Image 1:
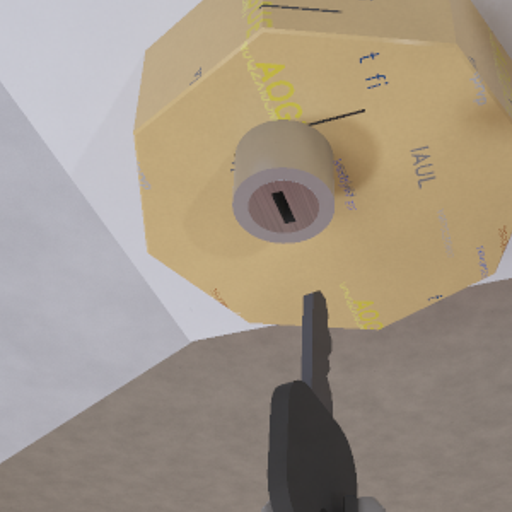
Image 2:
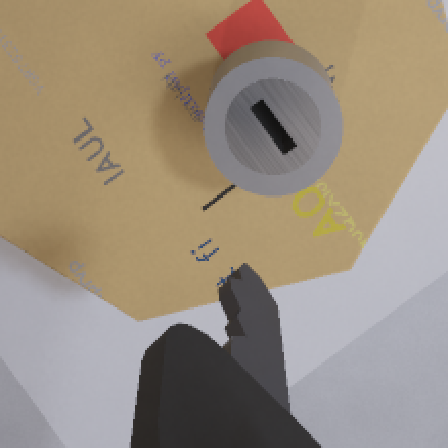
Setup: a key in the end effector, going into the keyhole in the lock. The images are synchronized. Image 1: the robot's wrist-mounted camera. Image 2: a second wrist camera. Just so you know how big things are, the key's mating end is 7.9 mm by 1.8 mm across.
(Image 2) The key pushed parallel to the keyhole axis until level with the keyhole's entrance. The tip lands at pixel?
(248, 190)

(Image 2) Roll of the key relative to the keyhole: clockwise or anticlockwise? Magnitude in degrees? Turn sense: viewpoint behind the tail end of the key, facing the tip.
anticlockwise, 8°

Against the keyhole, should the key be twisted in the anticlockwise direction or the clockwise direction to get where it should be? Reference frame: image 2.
clockwise

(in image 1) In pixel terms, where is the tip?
(318, 296)

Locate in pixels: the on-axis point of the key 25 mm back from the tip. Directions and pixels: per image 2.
(255, 409)

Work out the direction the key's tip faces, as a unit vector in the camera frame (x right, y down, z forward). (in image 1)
[0.01, -0.83, 0.55]

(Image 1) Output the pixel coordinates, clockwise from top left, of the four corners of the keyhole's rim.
(270, 193), (282, 190), (296, 221), (284, 223)

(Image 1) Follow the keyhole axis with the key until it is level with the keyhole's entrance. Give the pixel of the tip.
(316, 178)

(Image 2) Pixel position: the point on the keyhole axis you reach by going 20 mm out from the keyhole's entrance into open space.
(276, 171)

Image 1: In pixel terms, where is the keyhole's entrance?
(283, 207)

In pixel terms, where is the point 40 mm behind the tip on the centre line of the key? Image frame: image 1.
(316, 502)

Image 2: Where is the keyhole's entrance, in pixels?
(273, 126)

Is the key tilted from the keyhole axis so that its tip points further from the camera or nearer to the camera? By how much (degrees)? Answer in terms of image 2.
nearer, 3°

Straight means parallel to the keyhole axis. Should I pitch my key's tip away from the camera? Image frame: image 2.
Yes.

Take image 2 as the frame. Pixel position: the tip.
(246, 274)

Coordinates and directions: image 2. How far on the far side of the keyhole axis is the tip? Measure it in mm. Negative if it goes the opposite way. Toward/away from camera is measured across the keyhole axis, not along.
9.0

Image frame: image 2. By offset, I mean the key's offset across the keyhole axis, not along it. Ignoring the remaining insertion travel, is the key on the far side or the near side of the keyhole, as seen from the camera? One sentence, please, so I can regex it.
It is on the far side.

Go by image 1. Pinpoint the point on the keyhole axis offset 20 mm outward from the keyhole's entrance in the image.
(282, 286)

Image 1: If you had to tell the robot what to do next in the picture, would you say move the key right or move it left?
I'd say move it left.

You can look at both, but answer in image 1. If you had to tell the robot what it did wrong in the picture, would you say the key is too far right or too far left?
I'd say it's too far right.
